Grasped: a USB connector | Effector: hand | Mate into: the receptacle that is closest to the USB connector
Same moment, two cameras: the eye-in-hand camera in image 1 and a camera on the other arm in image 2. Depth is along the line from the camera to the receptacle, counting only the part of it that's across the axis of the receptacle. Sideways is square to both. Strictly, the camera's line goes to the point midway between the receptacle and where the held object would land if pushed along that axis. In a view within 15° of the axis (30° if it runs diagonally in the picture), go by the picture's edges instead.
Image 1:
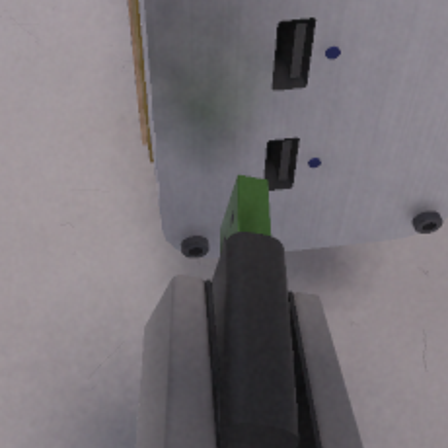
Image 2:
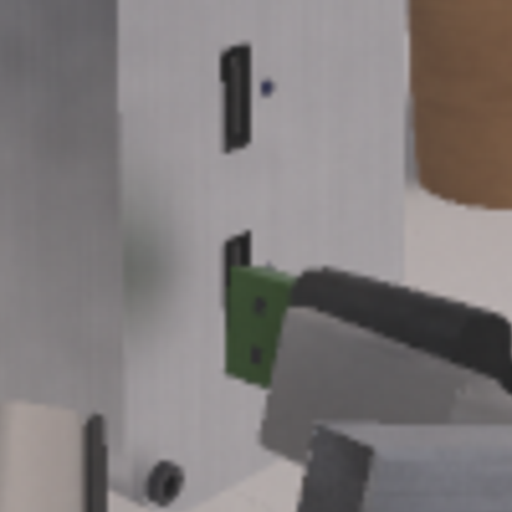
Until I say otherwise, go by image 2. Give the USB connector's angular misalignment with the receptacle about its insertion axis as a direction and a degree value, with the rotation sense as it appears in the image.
clockwise 12 deg
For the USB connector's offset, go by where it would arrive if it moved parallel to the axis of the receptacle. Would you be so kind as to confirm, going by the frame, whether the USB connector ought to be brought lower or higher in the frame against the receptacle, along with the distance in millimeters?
Higher, 3 mm
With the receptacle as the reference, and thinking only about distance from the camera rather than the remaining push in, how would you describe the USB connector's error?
Closer to the camera than the target
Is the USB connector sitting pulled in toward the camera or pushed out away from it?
Pulled in toward the camera, 6 mm.
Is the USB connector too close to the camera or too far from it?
Too close
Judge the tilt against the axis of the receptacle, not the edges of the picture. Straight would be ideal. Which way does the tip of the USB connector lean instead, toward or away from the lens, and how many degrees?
Away from the lens, 13°
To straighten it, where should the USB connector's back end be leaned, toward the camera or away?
It should be leaned away from the camera.
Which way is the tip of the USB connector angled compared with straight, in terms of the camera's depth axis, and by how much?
Away from the camera, 13°
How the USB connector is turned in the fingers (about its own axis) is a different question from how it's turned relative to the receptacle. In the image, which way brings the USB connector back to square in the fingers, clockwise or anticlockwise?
clockwise
